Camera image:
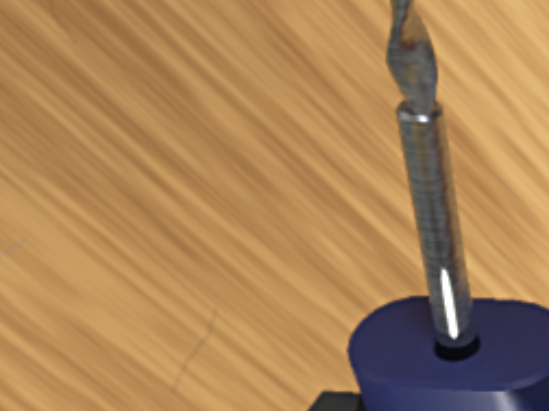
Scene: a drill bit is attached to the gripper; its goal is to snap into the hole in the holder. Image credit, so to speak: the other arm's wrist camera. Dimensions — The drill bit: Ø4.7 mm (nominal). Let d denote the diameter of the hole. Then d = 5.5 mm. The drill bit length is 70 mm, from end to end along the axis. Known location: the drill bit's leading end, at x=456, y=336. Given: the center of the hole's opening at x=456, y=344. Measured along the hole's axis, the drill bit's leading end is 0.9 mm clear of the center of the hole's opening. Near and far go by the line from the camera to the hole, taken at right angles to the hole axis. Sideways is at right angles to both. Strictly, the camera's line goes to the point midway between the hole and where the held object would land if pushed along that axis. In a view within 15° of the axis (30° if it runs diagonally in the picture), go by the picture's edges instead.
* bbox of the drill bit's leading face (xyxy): [440, 326, 472, 347]
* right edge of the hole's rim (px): x=479, y=339
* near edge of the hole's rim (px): x=460, y=359
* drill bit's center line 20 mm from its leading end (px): x=434, y=201
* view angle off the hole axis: 47 deg
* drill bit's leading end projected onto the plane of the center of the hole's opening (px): x=457, y=342
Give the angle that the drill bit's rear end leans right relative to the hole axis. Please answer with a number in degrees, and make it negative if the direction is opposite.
3
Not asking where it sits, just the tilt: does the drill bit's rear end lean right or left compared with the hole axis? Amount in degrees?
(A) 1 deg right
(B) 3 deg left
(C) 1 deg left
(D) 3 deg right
D
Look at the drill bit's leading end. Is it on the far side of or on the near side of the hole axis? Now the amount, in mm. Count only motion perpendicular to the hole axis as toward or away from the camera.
0.3 mm to the far side
